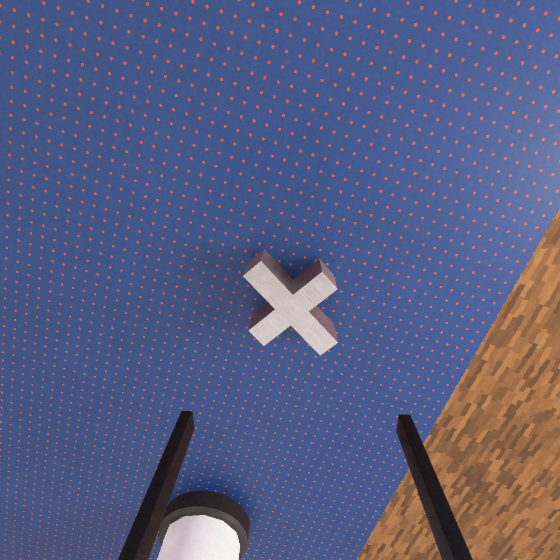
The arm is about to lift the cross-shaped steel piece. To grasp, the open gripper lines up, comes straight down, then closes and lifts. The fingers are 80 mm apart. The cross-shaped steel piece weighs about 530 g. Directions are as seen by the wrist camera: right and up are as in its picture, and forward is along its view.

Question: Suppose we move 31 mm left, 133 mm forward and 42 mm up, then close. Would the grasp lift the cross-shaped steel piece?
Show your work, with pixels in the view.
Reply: Open fingertips: (194, 297) and (299, 298)
Their height above the table: 9 mm
Way in: a finger hits the cross-shaped steel piece at (300, 314).
Answer: No.
